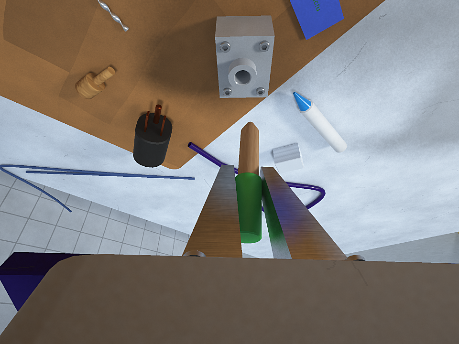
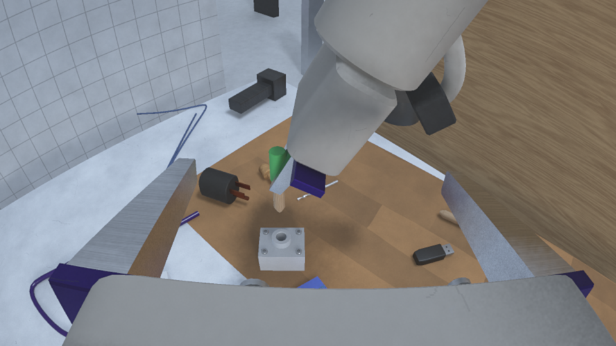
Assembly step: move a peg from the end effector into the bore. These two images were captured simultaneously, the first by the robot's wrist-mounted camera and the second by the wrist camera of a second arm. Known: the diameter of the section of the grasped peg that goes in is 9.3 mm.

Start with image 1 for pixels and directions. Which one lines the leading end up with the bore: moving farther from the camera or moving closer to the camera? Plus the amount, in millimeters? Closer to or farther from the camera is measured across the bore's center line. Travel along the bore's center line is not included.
0 mm
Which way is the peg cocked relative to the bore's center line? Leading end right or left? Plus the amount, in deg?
right, 4°
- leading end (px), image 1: (250,124)
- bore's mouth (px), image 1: (242,77)
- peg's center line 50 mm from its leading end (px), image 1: (246,211)
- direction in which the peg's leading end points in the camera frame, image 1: [0.07, -0.82, 0.57]
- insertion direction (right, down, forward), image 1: [0.01, -0.82, 0.57]
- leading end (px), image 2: (279,210)
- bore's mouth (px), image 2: (281,236)
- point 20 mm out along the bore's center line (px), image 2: (280,223)
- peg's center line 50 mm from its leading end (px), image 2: (277,163)
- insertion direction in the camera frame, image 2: [-0.01, 0.73, 0.68]
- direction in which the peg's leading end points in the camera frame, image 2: [-0.02, 0.77, 0.63]
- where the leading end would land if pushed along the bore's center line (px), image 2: (281,239)
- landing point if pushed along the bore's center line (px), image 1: (247,77)
